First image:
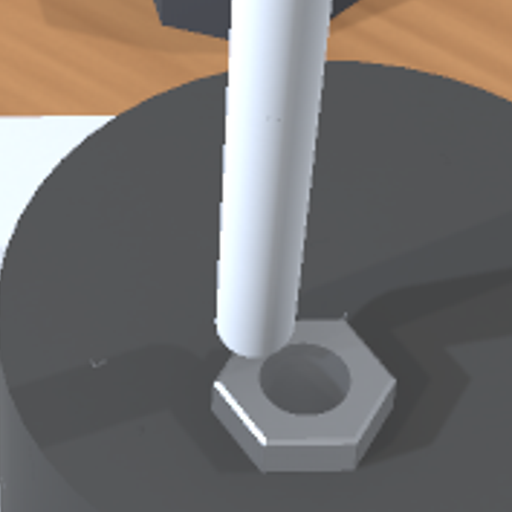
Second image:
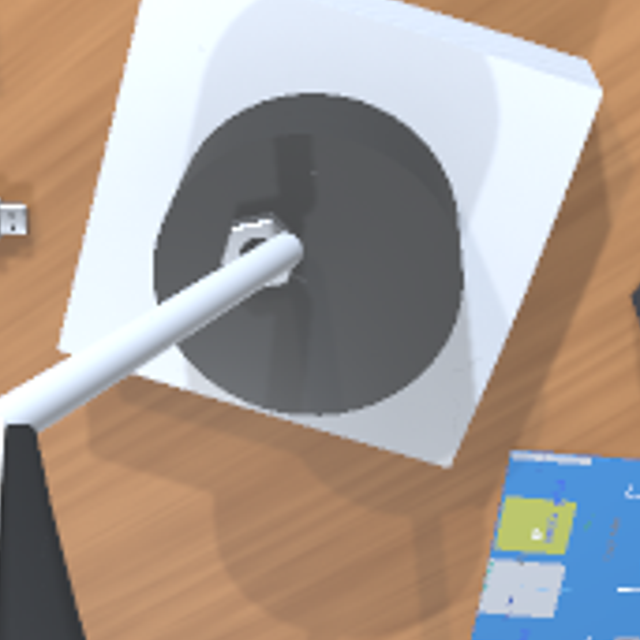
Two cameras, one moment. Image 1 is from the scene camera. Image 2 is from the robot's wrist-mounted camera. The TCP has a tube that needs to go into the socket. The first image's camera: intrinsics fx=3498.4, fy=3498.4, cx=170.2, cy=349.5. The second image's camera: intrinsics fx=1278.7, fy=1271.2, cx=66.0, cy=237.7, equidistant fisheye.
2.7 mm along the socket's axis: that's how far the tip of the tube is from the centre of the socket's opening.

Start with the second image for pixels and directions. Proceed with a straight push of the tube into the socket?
No. Tilt the tube's back end 20° right and 4° away from the camera, pivoting on its leading end. Shift the tube 4.8 mm left and 3.9 mm away from the camera. Then slide it straight in.
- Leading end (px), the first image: [255, 320]
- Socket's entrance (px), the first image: [305, 379]
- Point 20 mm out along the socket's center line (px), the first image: [318, 230]
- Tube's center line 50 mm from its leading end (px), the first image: [273, 101]
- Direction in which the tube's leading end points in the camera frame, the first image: [0.00, 0.32, 0.95]
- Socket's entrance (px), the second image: [259, 256]
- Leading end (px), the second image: [286, 250]
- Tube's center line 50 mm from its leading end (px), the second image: [160, 328]
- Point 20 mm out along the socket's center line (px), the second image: [247, 301]
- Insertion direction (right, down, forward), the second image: [0.24, -0.40, 0.88]
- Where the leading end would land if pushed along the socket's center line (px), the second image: [287, 244]
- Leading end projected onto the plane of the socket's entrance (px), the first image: [253, 339]
